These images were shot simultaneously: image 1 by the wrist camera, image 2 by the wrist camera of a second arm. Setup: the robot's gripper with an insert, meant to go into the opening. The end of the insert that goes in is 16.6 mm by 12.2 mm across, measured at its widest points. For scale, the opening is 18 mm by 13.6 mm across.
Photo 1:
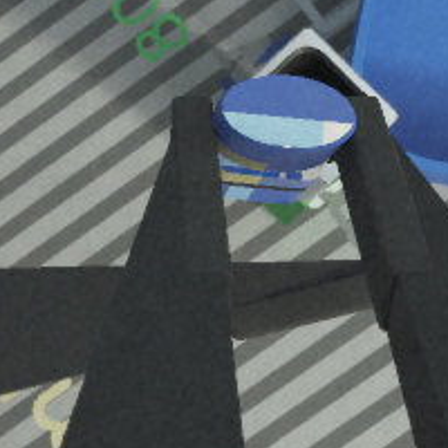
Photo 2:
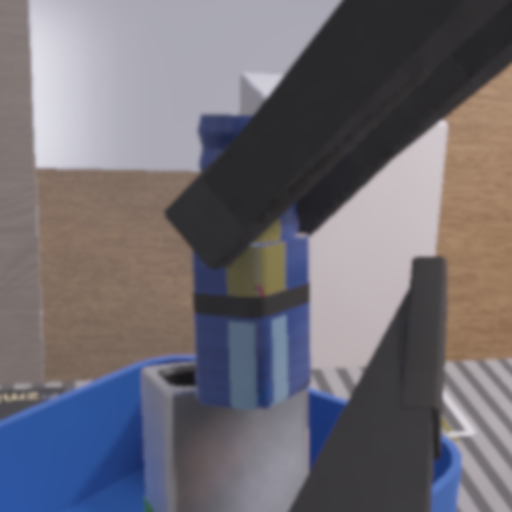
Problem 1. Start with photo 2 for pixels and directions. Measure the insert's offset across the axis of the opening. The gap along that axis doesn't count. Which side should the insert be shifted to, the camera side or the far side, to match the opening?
The far side, 15.6 mm.
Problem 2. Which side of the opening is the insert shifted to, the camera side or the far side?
The camera side, 15.6 mm.
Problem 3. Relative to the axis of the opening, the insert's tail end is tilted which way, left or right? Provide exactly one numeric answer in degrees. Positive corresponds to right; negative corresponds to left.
0
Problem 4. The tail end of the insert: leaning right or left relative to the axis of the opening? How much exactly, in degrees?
0°
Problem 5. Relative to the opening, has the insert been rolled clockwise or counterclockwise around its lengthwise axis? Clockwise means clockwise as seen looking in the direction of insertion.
Counterclockwise
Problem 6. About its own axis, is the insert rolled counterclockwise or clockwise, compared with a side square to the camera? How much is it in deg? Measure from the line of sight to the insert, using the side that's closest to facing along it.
Clockwise, 32°
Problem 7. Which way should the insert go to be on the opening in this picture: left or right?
left
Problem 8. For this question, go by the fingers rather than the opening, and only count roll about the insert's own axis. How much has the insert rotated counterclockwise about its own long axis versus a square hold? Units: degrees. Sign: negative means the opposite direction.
-6
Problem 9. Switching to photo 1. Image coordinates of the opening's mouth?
[317, 104]
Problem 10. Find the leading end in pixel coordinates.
[254, 167]
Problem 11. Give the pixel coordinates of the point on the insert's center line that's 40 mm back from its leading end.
[286, 114]
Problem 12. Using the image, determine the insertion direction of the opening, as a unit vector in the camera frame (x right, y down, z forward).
[0.00, 0.21, 0.98]
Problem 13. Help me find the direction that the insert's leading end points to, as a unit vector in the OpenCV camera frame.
[0.00, 0.22, 0.98]
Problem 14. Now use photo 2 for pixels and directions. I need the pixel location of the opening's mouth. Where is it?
[223, 371]
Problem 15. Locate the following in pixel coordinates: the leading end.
[256, 393]
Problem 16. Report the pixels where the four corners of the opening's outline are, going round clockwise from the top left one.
[158, 368], [262, 357], [288, 374], [178, 387]
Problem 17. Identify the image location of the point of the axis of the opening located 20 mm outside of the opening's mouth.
[219, 253]
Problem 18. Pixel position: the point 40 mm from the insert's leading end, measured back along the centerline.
[248, 129]
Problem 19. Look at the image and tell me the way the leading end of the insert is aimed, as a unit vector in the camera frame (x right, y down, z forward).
[-0.01, 0.99, 0.17]
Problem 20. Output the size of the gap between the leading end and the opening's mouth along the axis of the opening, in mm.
0.2 mm
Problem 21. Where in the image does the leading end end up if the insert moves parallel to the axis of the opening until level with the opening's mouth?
[256, 395]
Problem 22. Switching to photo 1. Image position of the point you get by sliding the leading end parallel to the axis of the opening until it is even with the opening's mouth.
[253, 167]
